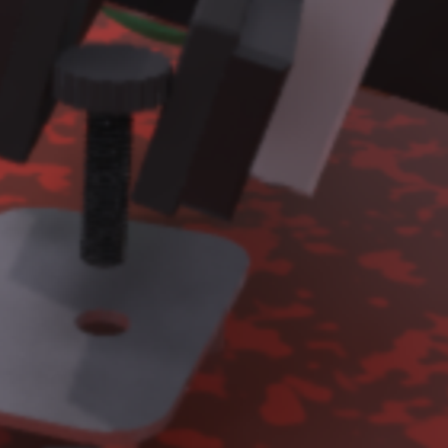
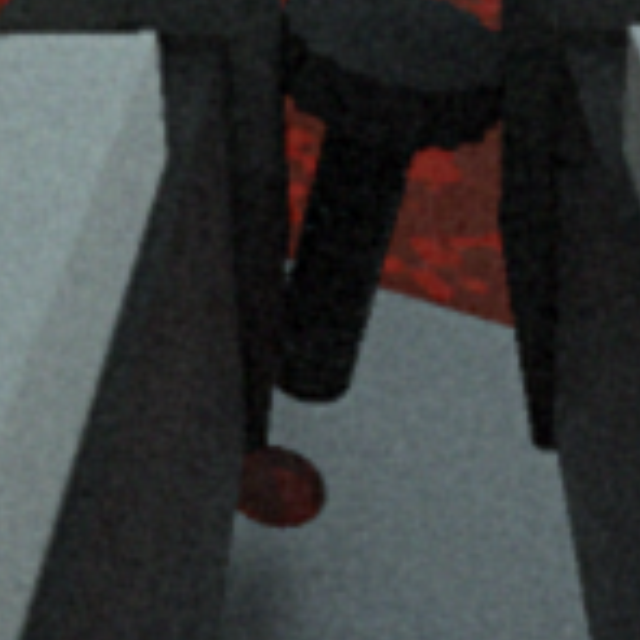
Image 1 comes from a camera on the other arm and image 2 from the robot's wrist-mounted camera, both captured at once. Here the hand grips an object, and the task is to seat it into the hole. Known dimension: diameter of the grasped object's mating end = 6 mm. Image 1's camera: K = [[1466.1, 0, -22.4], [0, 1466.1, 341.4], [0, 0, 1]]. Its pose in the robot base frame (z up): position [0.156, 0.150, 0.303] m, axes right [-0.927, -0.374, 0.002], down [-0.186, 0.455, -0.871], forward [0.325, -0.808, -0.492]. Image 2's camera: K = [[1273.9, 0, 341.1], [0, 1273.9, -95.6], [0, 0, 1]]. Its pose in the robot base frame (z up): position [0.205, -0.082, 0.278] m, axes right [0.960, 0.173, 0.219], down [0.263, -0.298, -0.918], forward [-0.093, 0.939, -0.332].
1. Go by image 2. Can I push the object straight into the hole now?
Yes. It's lined up and straight, so slide it straight in.
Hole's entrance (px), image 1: (102, 322)
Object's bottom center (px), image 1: (103, 258)
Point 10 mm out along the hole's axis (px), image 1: (106, 254)
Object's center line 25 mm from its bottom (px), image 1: (112, 70)
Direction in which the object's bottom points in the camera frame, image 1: [0.00, 0.87, 0.49]
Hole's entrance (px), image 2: (274, 485)
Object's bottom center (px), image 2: (308, 375)
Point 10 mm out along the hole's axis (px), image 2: (305, 370)
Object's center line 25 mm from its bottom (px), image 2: (395, 47)
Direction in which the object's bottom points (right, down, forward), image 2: [-0.22, 0.92, 0.33]
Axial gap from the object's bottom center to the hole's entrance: 9 mm
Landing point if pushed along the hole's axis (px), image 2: (279, 483)
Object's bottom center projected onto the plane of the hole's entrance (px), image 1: (99, 323)

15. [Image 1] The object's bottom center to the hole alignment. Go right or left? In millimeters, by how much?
0 mm
